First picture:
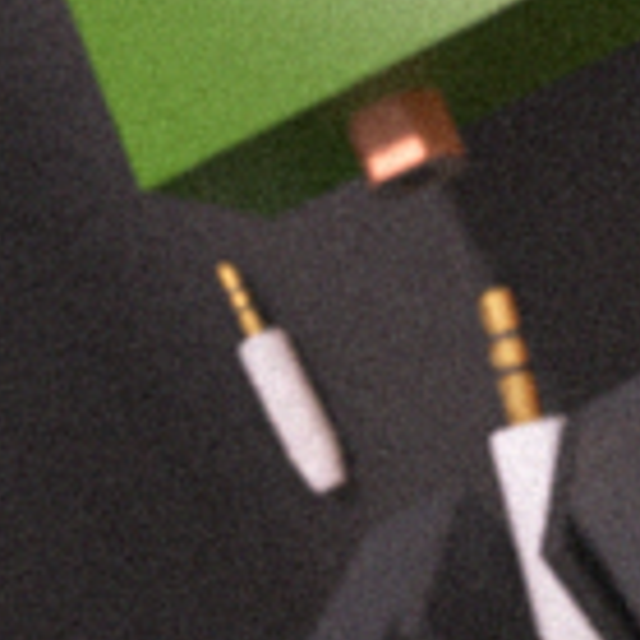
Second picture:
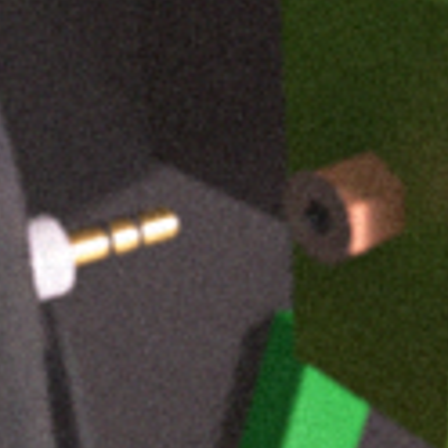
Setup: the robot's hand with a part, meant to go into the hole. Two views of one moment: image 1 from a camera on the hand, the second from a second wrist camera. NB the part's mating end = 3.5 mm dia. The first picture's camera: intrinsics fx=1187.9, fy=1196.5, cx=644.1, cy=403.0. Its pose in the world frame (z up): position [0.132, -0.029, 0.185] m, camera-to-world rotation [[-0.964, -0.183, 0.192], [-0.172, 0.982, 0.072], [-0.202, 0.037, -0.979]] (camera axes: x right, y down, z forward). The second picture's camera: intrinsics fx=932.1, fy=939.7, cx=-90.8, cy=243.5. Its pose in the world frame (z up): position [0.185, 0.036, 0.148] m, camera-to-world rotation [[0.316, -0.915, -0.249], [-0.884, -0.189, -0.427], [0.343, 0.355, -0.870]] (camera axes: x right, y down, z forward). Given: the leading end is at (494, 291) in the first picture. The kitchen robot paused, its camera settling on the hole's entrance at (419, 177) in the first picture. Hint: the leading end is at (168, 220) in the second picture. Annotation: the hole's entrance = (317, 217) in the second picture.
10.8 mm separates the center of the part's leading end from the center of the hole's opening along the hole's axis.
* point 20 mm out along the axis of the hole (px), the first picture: (500, 378)
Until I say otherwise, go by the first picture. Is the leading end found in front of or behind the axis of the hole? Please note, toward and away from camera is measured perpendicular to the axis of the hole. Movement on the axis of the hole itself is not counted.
behind
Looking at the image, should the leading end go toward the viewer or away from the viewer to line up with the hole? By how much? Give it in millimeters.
toward, 8.9 mm
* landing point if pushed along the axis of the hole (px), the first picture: (453, 192)
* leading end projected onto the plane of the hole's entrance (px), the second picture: (254, 187)
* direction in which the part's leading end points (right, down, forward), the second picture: [0.92, -0.24, 0.31]
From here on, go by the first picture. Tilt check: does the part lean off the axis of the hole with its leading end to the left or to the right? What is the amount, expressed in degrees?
right, 7.5 deg
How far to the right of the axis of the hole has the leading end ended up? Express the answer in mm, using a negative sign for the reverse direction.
2.5
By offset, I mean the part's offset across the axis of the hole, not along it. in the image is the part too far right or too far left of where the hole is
too far right
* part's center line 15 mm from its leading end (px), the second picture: (43, 256)
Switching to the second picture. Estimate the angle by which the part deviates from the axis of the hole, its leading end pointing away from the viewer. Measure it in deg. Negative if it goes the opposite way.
5.9
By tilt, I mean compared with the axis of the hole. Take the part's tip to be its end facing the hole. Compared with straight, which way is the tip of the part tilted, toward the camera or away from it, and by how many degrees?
Away from the camera, 5.9°
